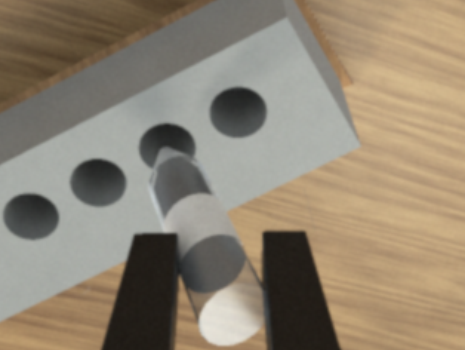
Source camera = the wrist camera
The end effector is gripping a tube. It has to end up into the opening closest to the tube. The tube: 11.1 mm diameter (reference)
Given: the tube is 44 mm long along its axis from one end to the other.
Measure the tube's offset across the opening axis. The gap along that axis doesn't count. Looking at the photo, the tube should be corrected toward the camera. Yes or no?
No
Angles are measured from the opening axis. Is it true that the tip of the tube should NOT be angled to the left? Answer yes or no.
yes
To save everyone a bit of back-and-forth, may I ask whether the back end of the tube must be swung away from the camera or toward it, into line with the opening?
Away
